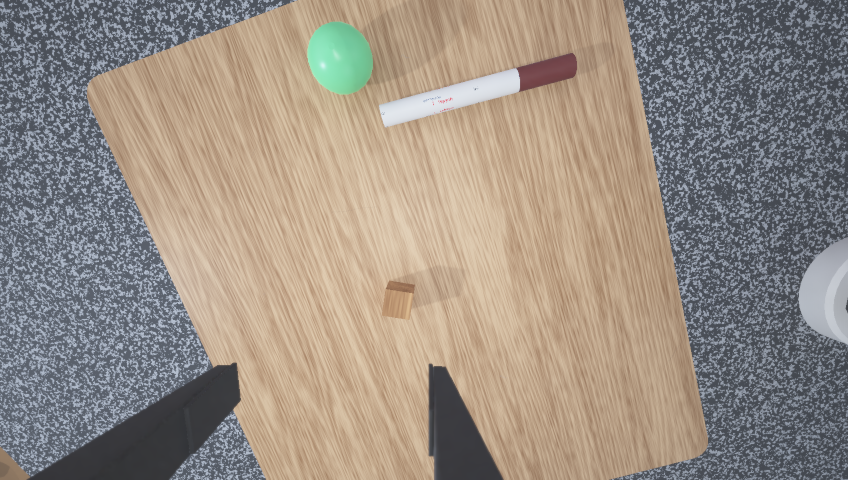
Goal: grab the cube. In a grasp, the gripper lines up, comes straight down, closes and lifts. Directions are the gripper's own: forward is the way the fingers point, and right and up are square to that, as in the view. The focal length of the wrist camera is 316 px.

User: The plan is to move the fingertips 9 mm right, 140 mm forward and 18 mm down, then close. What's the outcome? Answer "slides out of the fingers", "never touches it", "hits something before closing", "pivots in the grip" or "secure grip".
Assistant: secure grip
